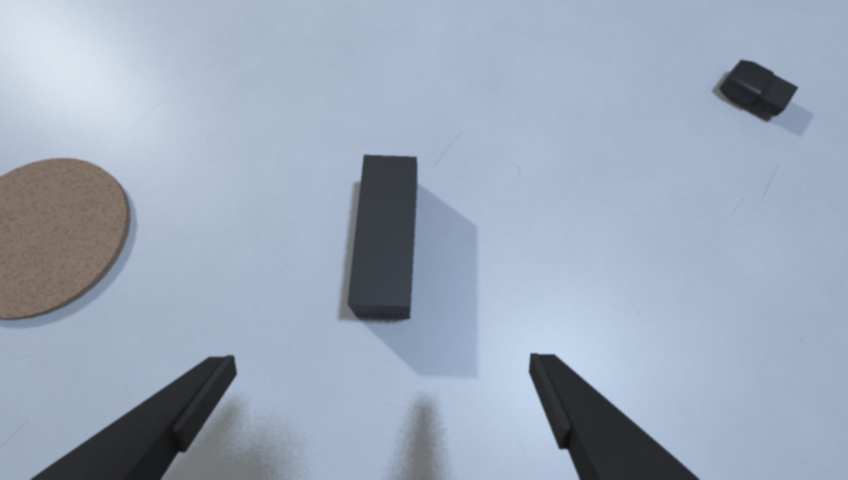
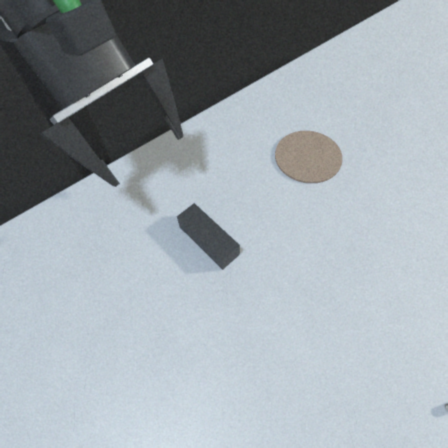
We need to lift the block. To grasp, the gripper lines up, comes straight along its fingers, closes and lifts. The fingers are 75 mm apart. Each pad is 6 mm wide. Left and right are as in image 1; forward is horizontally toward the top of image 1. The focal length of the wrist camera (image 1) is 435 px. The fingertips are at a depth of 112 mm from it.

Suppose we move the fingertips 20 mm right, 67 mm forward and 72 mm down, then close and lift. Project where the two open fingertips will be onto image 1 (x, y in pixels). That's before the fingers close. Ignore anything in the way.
(362, 232) and (523, 231)

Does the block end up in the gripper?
No
